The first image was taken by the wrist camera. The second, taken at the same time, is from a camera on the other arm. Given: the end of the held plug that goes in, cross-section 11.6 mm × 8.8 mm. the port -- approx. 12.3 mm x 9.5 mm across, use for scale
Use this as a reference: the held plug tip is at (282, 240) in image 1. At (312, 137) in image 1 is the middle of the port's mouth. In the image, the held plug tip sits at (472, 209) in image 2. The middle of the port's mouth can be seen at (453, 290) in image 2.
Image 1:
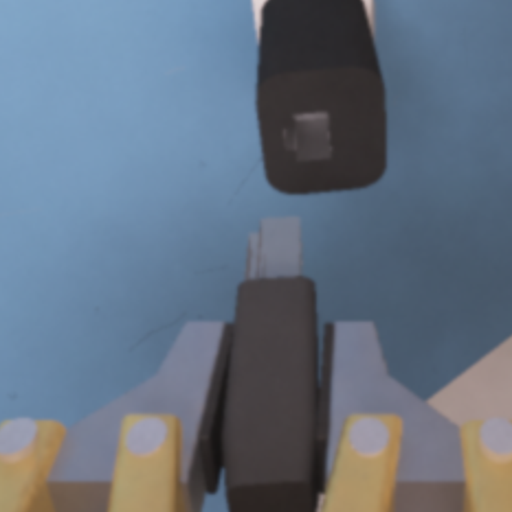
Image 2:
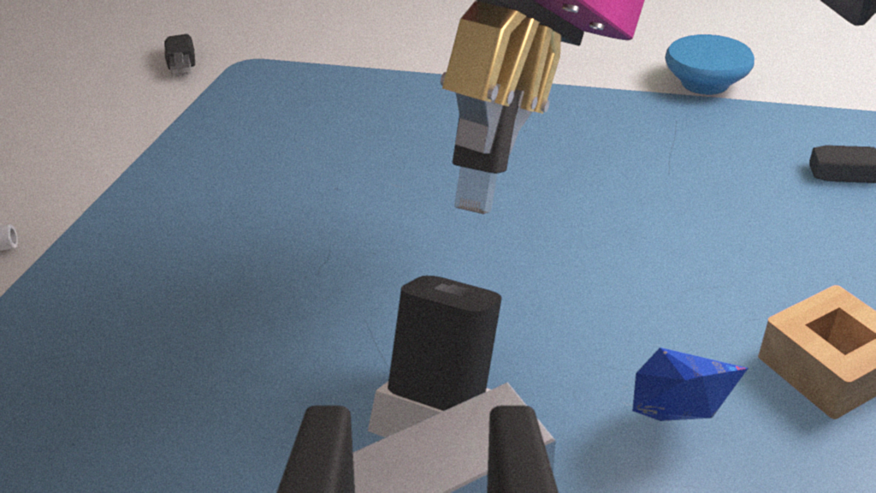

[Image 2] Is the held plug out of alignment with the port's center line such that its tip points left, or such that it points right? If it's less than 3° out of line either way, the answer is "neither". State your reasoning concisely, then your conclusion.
Tip at (472, 209)
10 mm back along its center line: (476, 182)
If it were straight, that would be at (476, 182)
The difference has a component of 0.1 px right
At about 2.85 px/mm, that's 0.1 / 2.85 = 0.0 mm
Its back end leans asin(0.0 / 10) = 0° that way
Answer: neither
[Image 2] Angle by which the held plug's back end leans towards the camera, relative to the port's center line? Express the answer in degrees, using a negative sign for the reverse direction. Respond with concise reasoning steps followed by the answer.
If it were straight, the held plug would be seen about 77° from end-on
It's seen about 79° from end-on
Its back end leans 79 - 77 = 2° farther from the camera, so its tip points closer to the camera
Answer: -2
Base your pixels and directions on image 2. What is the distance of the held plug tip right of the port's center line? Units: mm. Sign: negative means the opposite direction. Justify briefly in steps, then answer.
Tip at (472, 209), port at (453, 290)
Gap along the axis ≈ 28.7 mm
Pushed straight in, it lands at (460, 286)
Its miss has a component of 6.4 px right
Scale that way ≈ 2.78 px/mm
Offset = 6.4 / 2.78 = 2.3 mm
Answer: 2.3
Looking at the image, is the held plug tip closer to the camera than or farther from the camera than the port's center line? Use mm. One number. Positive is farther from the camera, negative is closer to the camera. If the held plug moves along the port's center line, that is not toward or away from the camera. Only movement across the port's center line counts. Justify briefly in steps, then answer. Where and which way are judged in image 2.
Image 2: tip at (472, 209), port at (453, 290)
Image 1: tip at (282, 240), port at (312, 137)
Let g be the gap along the axis, d the offset away from image 2's camera, and s the offset to the right in image 2
s ≈ 2.3 mm
In image 2 it looks 29.1 mm out along the axis: 0.95 g + 0.31 d = 29.1
In image 1 it looks -6.3 mm across the axis (right is positive): -0.93 d - 0.36 s = -6.3
Solving: g = 28.7 mm, d = 5.9 mm
Answer: 5.9
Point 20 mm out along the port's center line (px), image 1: (316, 203)
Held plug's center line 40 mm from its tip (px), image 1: (272, 484)
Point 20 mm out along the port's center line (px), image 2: (461, 236)
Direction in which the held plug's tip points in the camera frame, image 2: [-0.14, 0.96, 0.24]
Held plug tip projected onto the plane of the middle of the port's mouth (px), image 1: (282, 139)
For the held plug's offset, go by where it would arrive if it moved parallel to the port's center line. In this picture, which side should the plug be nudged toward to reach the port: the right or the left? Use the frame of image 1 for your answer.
It should be nudged toward the right.
